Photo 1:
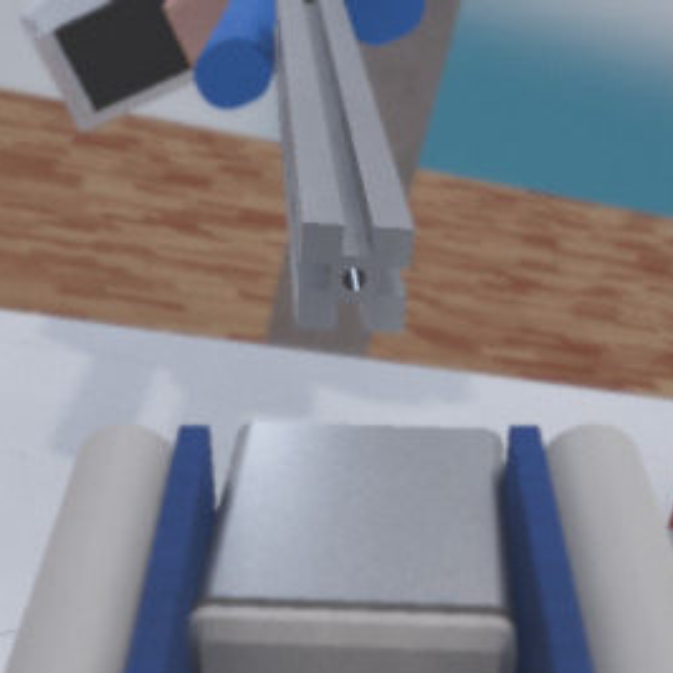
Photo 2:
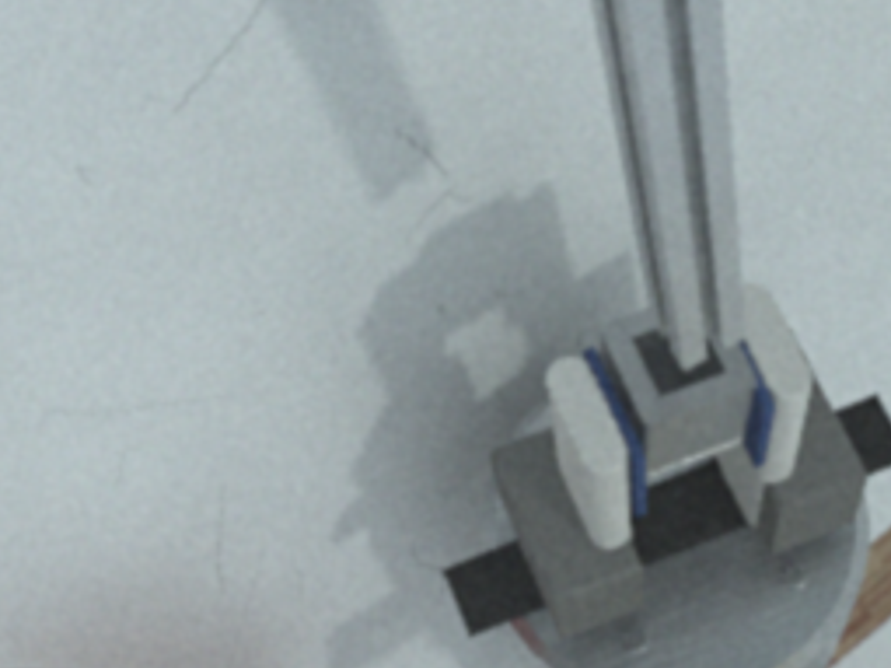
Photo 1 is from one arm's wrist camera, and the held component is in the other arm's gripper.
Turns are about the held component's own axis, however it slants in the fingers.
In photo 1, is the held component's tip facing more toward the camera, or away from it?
Toward
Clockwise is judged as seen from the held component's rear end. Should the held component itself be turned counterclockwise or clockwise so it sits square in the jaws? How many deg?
Clockwise, 28°
